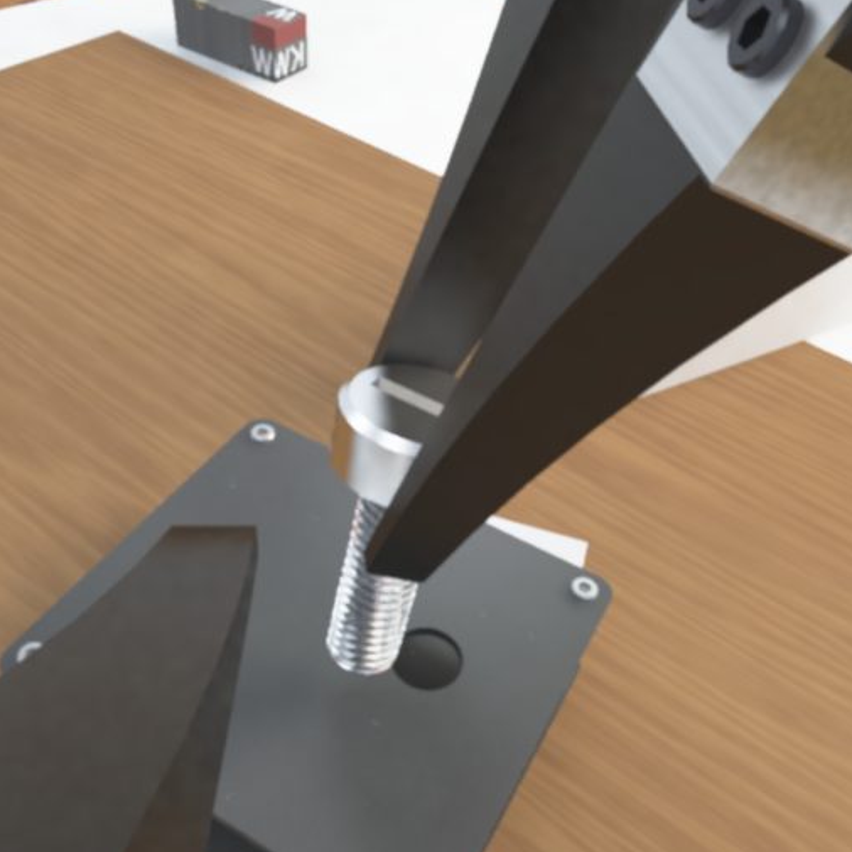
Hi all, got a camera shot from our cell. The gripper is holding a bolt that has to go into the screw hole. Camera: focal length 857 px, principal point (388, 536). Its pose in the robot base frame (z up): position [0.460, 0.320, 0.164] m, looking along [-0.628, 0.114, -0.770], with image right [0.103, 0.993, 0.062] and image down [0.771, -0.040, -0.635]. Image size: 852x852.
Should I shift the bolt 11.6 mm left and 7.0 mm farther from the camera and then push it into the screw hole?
No. That move goes the wrong way. Tilt the bolt's tail end 6° left and 12° closer to the camera, pivoting on its tip. Move the bolt 11.6 mm right and 7.0 mm farther from the camera. Then push it straight in.

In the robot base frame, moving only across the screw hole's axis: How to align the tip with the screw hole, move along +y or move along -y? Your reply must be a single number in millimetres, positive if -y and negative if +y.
-12.8

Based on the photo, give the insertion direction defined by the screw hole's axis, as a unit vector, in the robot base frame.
[0.00, 0.00, -1.00]

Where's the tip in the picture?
(361, 650)

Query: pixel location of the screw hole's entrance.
(426, 658)

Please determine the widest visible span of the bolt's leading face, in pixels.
68

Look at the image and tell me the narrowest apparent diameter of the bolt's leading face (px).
49

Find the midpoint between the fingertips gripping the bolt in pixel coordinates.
(379, 501)

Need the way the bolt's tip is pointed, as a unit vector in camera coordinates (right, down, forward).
[-0.19, 0.76, 0.62]

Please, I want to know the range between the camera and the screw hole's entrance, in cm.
15.9 cm

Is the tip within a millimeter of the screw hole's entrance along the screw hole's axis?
no

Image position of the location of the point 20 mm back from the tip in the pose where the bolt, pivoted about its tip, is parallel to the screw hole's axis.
(366, 579)

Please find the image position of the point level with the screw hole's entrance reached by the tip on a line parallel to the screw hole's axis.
(359, 683)
